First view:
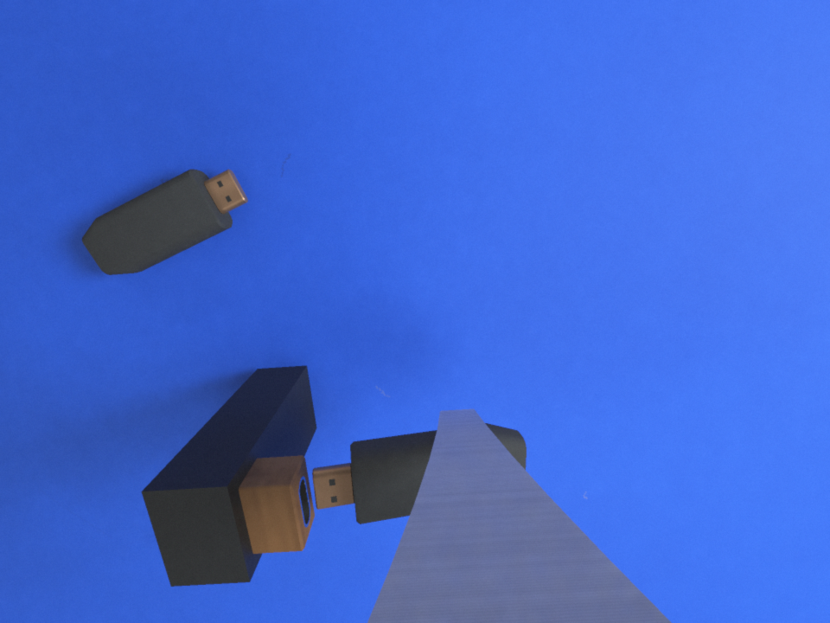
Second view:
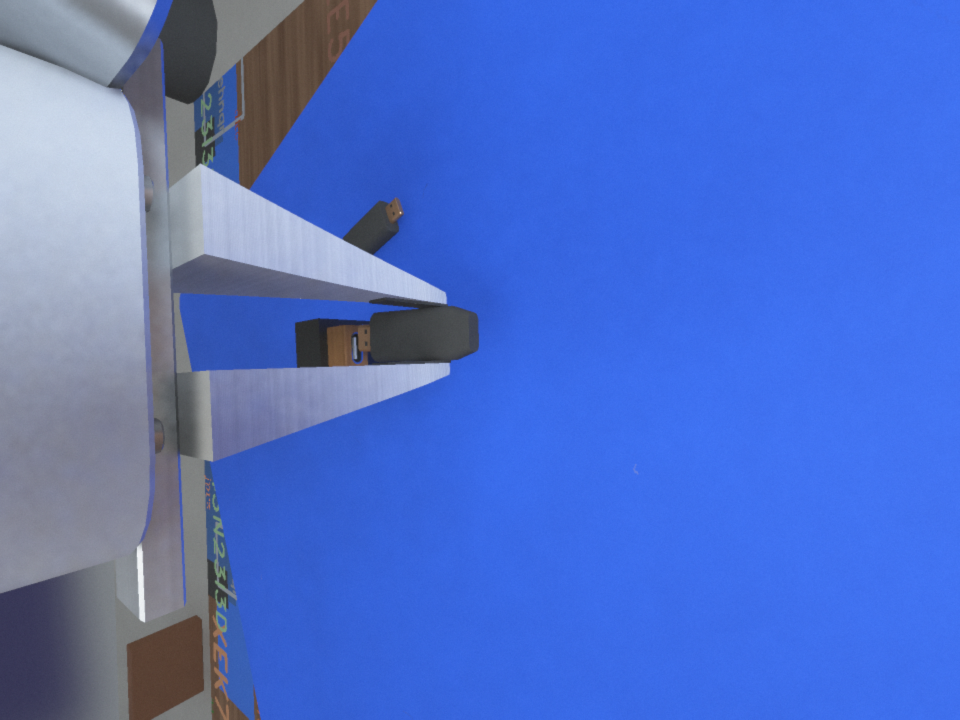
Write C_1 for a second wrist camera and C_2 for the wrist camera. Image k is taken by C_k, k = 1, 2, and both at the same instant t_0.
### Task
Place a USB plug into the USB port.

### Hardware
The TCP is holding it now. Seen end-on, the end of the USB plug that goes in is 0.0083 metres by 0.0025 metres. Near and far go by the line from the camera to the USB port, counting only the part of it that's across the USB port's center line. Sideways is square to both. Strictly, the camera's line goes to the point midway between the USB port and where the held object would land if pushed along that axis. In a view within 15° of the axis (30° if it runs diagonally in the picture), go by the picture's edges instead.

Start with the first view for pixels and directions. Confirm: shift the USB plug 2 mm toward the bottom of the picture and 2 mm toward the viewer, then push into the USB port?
Not yet. That move goes the wrong way. Tilt the USB plug's back end 5.3 deg toward the bottom of the picture and 9.2 deg toward the viewer, pivoting on its tip. Shift the USB plug 2 mm toward the bottom of the picture and 2 mm away from the viewer. Then slide it straight in.
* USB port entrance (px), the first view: (304, 501)
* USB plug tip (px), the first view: (314, 489)
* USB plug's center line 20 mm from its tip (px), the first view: (422, 472)
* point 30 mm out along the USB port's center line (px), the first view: (466, 492)
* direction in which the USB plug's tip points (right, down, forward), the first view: [-0.98, 0.08, -0.17]
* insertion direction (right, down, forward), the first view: [-1.00, 0.07, 0.02]
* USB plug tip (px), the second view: (360, 338)
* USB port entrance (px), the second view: (356, 348)
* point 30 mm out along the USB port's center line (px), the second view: (424, 340)
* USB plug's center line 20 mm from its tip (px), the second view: (413, 335)
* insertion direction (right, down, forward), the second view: [-0.79, 0.05, 0.62]
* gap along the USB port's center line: 2 mm
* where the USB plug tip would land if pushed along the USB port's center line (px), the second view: (355, 338)
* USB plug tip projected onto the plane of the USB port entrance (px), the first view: (301, 489)
